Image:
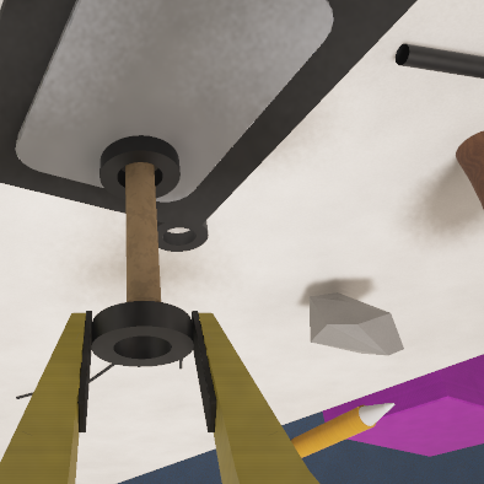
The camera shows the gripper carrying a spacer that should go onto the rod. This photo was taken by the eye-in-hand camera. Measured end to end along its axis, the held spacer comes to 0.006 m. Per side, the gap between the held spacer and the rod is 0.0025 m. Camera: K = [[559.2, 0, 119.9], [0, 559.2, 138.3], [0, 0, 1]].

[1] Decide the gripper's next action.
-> It's lined up and straight, so push it straight on.
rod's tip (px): (144, 304)
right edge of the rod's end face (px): (161, 304)
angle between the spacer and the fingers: 29°
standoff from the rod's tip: 5 mm
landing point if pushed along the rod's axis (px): (141, 302)
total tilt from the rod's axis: 0°
